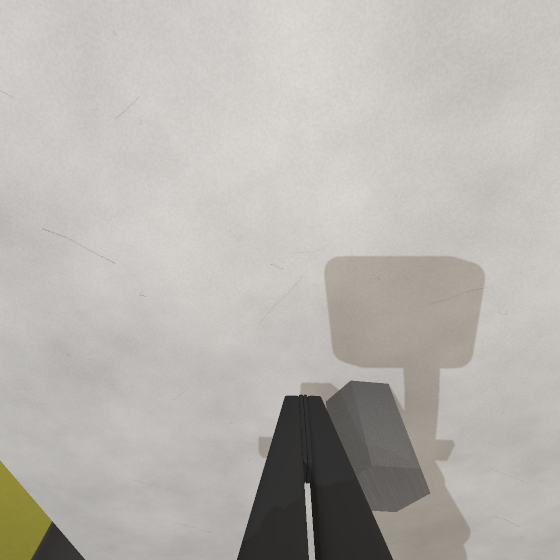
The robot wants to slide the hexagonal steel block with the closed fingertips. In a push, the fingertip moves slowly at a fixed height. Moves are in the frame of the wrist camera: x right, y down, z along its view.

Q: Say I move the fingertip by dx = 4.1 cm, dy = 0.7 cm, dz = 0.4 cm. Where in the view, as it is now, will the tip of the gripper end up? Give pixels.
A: (401, 419)

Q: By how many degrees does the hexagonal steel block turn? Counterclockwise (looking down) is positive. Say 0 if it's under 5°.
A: -55
